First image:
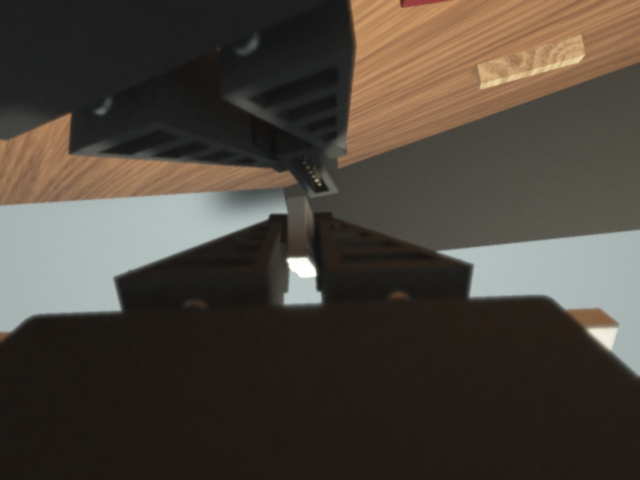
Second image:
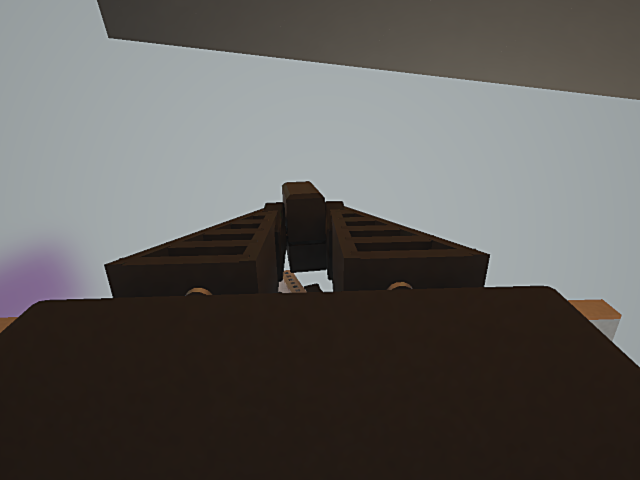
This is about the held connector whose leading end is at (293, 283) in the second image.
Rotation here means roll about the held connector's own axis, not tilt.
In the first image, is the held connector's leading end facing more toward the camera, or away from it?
Away

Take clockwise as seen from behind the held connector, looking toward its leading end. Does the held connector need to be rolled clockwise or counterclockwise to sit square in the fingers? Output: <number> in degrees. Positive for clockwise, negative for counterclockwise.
8
